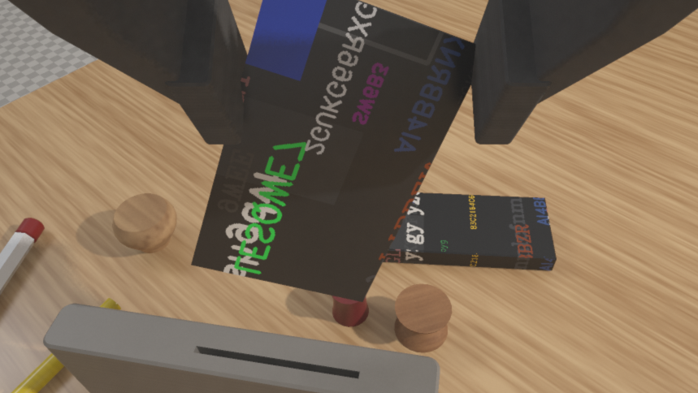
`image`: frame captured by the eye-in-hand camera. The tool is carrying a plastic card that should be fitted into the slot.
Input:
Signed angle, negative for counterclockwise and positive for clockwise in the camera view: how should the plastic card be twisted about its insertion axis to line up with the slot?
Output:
13°
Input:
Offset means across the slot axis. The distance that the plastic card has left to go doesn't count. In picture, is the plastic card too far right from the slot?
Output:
Yes
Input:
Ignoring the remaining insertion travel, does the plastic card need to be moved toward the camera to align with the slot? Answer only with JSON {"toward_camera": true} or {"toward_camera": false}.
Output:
{"toward_camera": true}
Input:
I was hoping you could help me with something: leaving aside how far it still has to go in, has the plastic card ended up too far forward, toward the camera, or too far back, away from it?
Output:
back
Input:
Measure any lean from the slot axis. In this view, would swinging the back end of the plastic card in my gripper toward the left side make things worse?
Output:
No
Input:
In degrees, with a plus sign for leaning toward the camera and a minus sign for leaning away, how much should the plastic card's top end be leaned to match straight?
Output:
+8°
